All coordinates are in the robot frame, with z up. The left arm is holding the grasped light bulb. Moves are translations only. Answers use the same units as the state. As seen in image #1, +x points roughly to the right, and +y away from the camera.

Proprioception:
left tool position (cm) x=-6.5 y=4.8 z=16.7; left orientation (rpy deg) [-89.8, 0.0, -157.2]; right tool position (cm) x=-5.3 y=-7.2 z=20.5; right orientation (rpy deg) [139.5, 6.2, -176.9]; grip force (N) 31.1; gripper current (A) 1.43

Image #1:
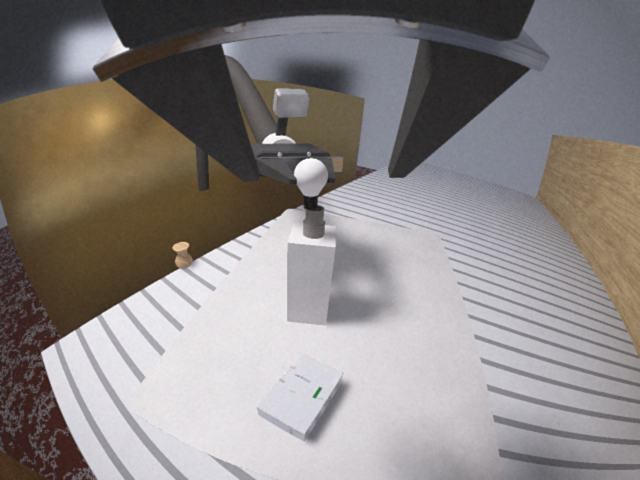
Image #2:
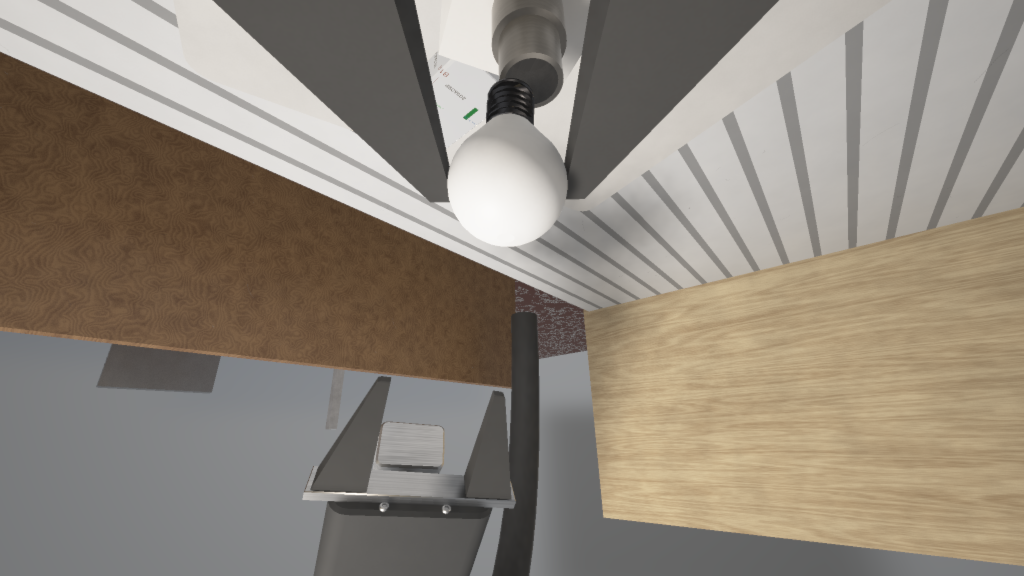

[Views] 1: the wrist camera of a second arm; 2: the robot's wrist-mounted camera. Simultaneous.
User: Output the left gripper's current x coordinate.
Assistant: -6.5

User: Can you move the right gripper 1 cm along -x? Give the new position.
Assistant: x=-6.3 y=-7.2 z=20.5
